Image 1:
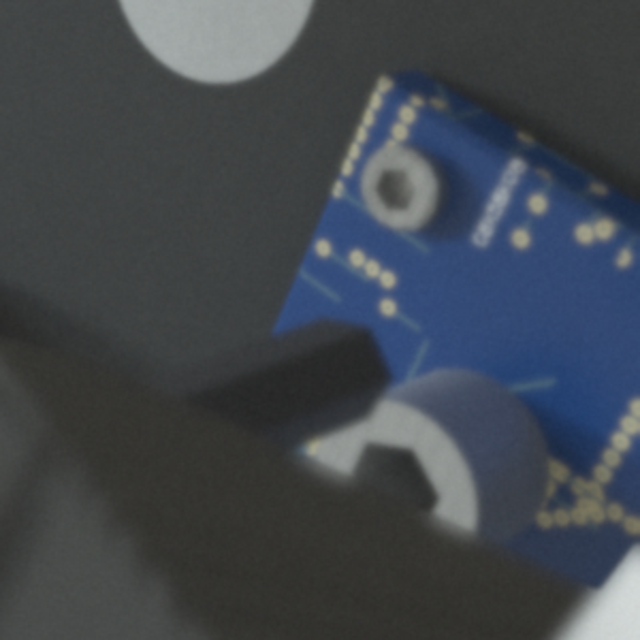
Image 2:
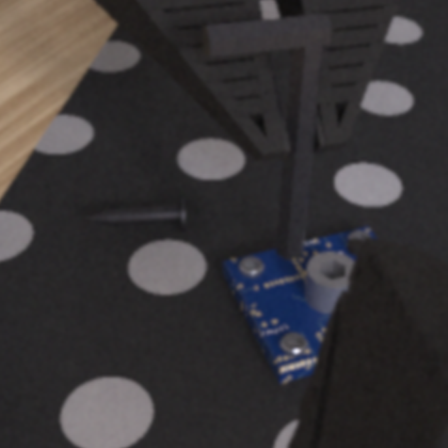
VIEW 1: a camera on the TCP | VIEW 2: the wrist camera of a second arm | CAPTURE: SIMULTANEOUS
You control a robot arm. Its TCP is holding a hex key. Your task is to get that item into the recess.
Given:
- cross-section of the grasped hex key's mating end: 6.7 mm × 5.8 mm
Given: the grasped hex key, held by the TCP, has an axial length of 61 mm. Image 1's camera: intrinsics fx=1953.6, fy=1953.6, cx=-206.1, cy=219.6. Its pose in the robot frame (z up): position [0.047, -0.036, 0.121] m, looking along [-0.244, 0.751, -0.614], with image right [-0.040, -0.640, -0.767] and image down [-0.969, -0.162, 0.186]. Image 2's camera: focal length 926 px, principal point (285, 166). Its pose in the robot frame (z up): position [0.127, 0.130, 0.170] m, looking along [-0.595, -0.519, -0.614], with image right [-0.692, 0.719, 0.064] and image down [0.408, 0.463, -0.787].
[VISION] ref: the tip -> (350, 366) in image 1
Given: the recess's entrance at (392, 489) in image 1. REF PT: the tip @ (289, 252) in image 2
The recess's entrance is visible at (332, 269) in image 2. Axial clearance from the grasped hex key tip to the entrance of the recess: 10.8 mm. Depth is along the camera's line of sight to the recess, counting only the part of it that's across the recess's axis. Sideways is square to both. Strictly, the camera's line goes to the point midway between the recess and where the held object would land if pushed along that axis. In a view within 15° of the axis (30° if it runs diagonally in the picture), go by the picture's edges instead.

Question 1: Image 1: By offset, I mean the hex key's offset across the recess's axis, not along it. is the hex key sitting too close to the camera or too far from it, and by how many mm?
too close to the camera, 9.9 mm

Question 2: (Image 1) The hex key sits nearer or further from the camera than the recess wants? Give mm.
Nearer, 9.9 mm.

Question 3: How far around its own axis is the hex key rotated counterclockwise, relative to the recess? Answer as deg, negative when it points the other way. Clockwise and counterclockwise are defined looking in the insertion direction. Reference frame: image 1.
-6

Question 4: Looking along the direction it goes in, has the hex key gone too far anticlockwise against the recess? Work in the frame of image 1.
No
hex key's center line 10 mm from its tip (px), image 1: (246, 406)
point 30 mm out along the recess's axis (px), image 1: (89, 631)
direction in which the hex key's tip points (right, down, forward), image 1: [0.77, -0.19, 0.61]
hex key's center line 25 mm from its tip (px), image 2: (297, 166)
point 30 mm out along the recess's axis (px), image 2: (345, 172)
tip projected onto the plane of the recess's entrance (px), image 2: (286, 285)
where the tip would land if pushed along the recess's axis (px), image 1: (451, 326)
